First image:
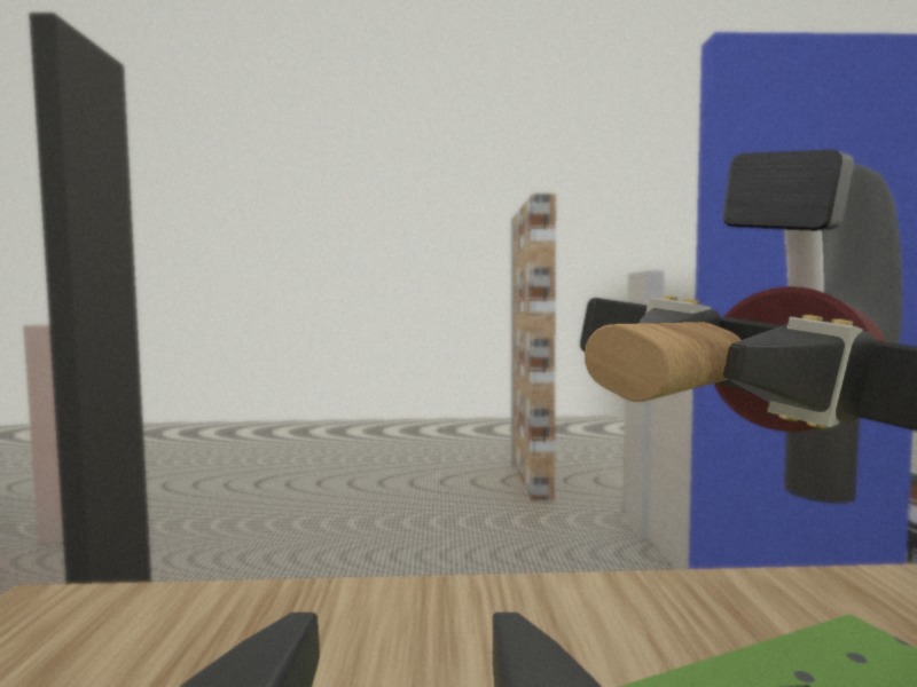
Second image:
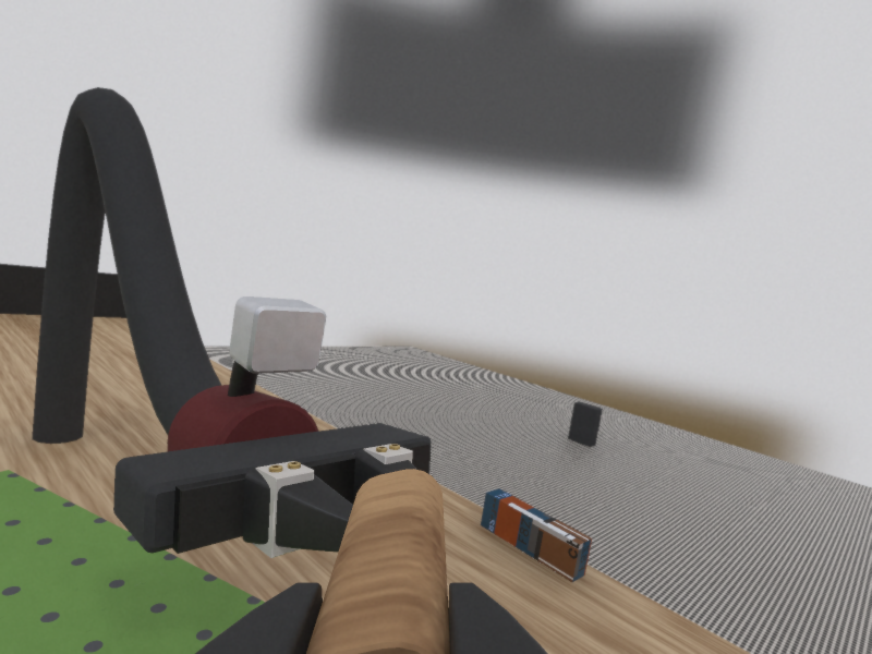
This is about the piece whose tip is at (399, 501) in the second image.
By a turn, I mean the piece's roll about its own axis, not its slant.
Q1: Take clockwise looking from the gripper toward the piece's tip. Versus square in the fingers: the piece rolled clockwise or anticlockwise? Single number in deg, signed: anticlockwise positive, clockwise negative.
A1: 13
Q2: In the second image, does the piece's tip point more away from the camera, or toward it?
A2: Away
